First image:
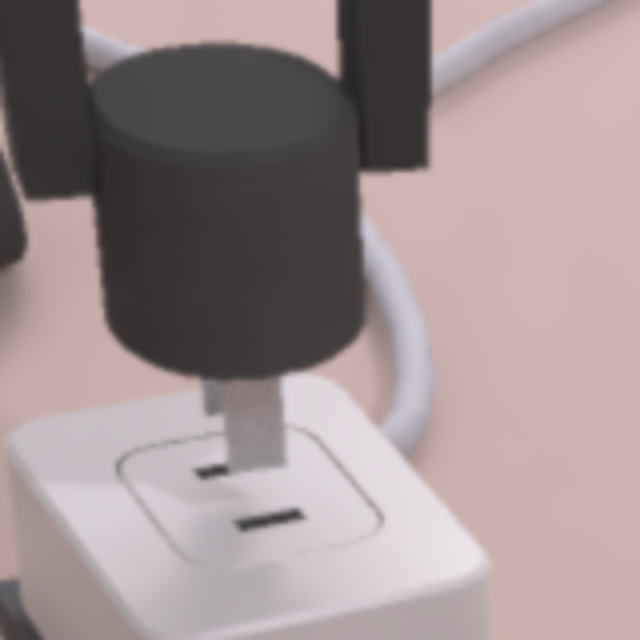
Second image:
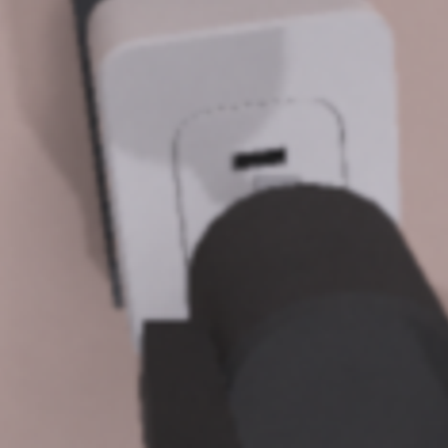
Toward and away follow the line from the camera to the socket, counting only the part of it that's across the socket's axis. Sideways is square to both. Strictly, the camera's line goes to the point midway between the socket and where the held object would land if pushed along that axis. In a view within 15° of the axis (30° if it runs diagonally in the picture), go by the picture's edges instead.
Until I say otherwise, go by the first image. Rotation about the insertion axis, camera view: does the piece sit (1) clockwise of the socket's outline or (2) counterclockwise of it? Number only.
1
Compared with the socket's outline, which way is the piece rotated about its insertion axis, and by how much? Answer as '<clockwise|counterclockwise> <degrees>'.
clockwise 9
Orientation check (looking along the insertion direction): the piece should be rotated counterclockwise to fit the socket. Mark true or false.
True
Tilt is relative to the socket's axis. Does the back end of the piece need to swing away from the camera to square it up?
Yes
